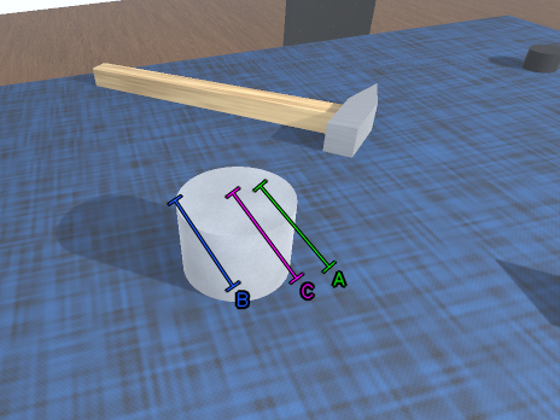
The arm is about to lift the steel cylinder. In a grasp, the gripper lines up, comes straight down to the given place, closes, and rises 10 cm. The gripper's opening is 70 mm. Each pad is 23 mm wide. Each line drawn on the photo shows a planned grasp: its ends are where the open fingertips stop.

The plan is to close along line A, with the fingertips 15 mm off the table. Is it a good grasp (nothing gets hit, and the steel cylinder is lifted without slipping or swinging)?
No
